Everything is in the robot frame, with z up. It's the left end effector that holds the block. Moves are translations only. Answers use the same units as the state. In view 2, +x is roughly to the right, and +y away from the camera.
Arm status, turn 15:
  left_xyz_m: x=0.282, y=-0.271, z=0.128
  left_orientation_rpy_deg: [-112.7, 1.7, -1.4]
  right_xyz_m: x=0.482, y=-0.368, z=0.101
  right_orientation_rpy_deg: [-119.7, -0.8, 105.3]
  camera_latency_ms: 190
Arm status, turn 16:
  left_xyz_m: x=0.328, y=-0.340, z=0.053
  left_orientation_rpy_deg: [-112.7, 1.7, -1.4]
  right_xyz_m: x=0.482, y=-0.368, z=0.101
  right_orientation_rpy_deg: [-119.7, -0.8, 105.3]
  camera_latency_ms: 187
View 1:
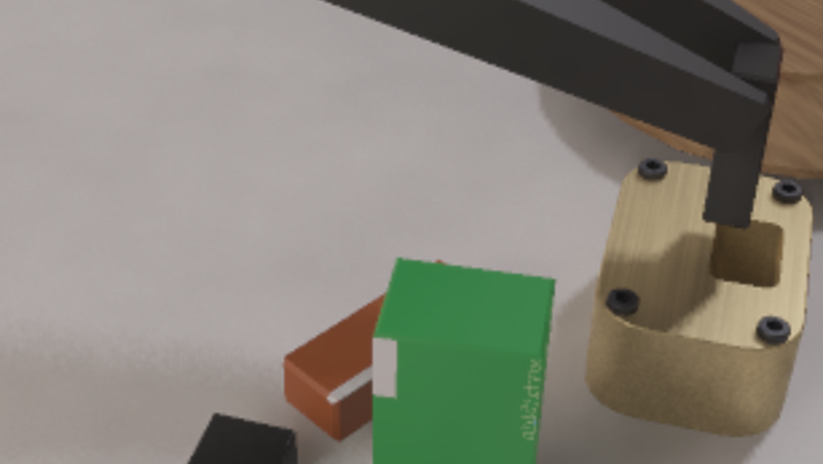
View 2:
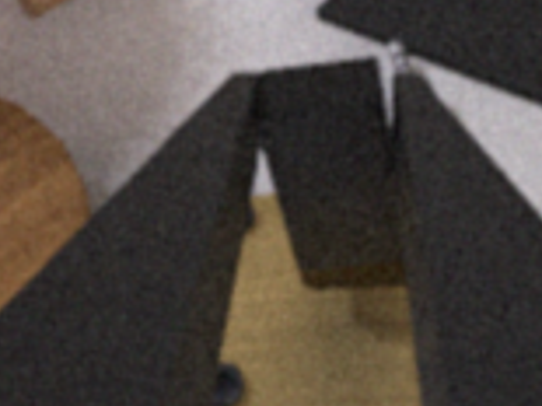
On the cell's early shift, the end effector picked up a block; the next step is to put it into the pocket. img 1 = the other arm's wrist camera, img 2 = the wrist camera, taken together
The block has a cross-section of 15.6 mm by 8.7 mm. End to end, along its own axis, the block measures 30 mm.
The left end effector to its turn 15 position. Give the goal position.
x=0.282, y=-0.271, z=0.128

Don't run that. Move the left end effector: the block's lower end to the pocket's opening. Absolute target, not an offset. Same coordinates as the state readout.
x=0.330, y=-0.335, z=0.045

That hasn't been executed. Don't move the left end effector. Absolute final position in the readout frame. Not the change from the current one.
x=0.328, y=-0.340, z=0.053
